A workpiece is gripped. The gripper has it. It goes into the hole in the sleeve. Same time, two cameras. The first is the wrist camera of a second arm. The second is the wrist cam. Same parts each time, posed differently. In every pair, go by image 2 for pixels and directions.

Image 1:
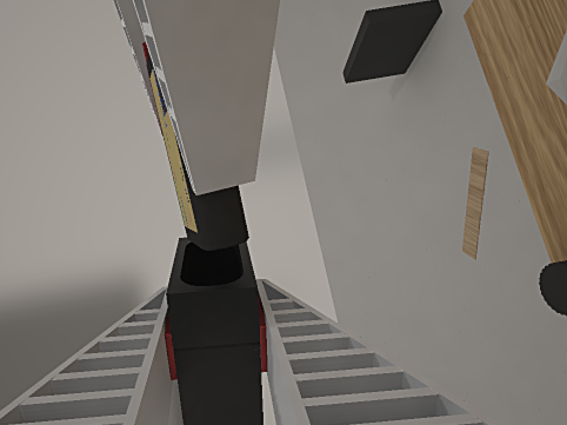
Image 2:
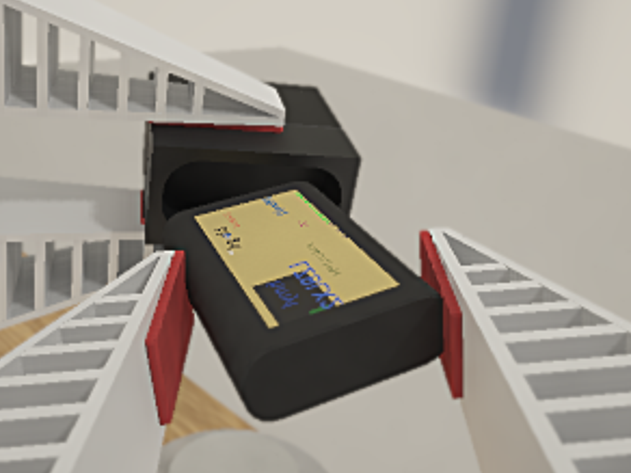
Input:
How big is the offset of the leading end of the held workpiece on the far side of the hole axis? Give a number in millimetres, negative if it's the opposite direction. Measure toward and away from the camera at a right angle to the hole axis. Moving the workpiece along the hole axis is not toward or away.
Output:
1

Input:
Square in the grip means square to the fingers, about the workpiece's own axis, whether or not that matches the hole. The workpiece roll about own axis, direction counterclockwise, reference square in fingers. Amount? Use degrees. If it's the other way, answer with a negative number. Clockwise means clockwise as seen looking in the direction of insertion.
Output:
2

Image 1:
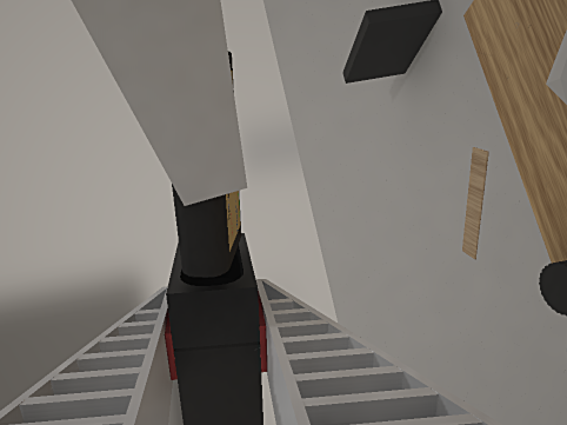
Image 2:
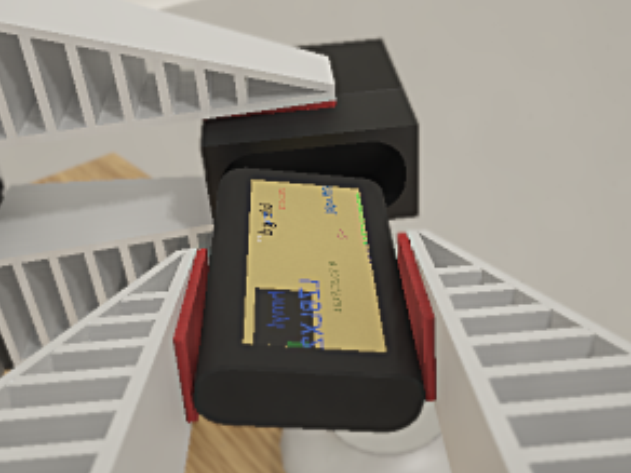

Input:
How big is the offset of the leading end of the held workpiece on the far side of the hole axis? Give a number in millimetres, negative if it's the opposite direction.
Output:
1

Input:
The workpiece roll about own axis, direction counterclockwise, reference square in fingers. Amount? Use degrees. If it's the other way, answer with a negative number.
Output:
-12

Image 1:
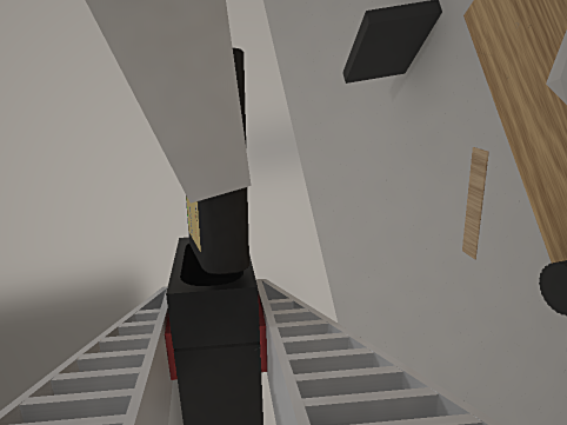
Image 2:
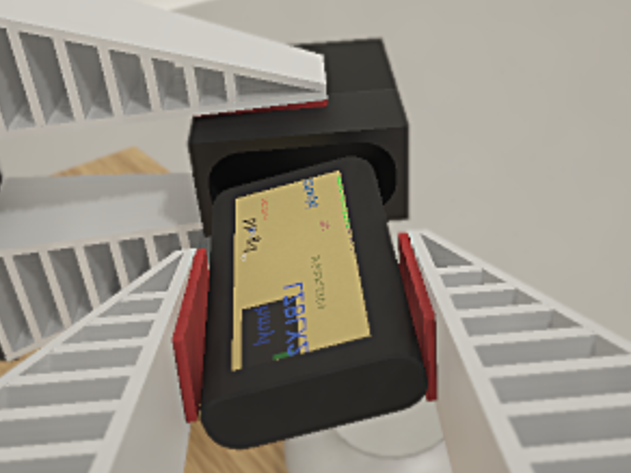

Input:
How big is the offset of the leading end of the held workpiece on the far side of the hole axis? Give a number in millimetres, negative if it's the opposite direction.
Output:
2

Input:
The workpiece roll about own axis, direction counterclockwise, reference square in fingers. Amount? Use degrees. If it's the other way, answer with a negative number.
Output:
12

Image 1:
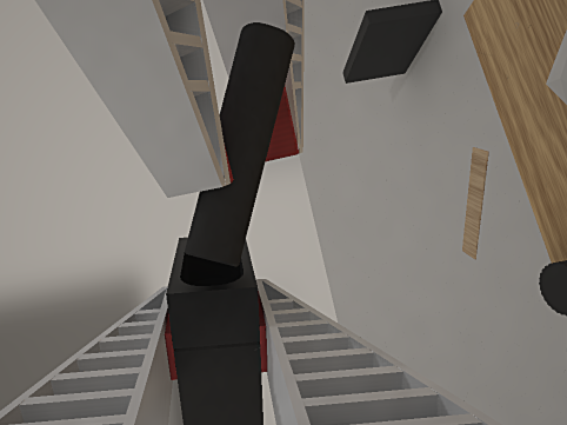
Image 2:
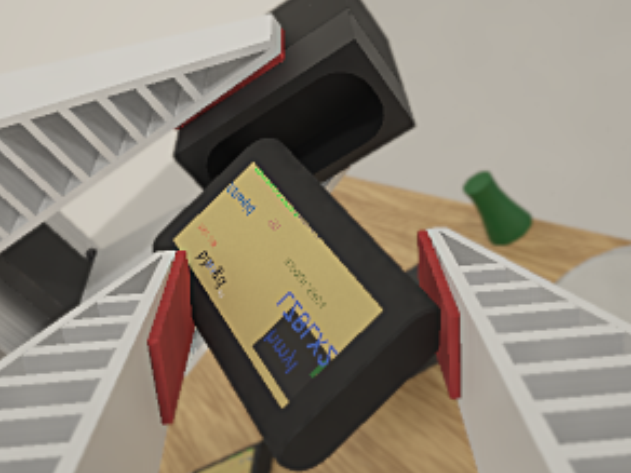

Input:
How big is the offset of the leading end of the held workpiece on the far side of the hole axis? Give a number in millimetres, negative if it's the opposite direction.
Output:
12

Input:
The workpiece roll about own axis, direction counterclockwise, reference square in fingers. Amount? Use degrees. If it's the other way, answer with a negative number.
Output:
30

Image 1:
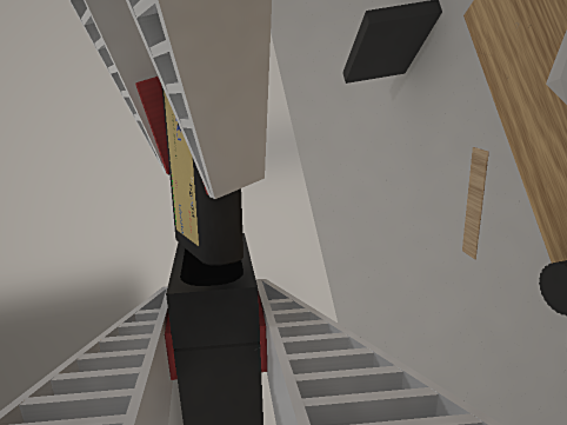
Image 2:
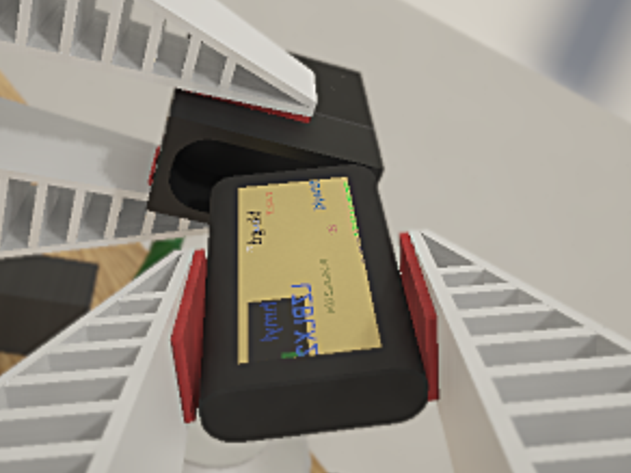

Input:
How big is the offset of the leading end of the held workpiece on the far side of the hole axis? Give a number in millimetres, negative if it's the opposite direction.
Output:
1

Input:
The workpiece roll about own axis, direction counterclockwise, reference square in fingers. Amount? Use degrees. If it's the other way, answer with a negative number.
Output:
0
